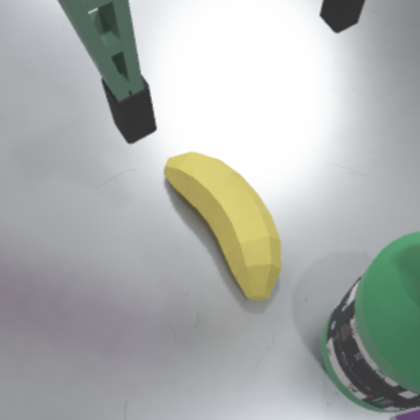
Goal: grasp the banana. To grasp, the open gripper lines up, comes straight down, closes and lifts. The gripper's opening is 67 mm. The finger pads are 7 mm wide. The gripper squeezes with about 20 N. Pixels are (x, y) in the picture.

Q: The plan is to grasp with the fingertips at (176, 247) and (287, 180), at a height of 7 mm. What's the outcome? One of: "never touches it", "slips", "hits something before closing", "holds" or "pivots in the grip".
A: holds
